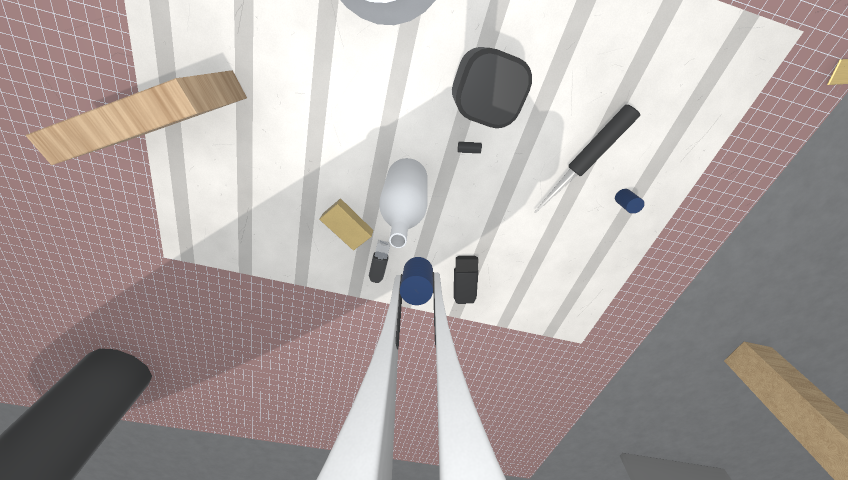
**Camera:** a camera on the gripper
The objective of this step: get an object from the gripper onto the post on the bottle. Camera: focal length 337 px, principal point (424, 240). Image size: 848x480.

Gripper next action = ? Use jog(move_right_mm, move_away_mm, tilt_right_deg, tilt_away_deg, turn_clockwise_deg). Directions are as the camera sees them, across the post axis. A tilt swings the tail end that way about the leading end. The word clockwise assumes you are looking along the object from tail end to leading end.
jog(-12.0, 6.4, 2, 10, 0)
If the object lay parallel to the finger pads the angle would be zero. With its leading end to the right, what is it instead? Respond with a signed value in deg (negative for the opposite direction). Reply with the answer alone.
0
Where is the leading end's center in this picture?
(418, 270)
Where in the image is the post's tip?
(397, 240)
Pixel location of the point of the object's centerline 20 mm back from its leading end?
(416, 290)
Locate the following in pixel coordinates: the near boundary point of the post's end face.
(398, 233)
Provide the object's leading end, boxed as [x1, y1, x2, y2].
[403, 256, 432, 283]
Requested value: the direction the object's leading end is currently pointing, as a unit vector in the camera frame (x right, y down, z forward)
[0.03, -0.35, 0.94]
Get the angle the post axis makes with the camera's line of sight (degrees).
31°
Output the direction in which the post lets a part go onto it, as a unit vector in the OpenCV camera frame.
[0.01, -0.51, 0.86]
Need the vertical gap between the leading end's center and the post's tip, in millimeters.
36 mm
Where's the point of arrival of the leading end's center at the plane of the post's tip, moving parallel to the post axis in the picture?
(419, 233)
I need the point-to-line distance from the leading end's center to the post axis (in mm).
14 mm
